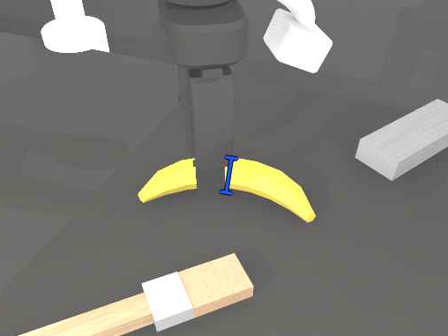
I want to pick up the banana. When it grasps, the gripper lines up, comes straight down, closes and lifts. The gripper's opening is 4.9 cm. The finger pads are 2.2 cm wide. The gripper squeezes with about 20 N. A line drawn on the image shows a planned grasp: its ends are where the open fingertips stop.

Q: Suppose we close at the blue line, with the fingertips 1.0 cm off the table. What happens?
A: It's held firmly, and lifts cleanly.
